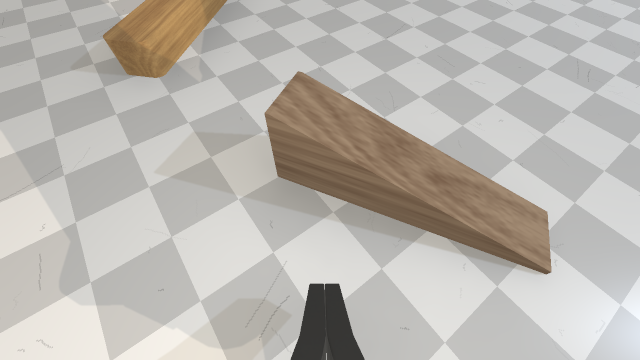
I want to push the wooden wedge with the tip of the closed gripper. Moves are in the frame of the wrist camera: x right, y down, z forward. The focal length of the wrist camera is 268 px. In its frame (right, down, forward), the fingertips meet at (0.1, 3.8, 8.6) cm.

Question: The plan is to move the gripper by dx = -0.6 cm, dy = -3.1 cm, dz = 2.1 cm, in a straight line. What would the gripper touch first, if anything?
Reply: Nothing

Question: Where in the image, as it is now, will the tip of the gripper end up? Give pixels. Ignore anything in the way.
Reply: (309, 197)

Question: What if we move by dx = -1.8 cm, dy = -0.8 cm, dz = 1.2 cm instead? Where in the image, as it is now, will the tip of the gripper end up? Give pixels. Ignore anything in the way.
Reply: (275, 259)
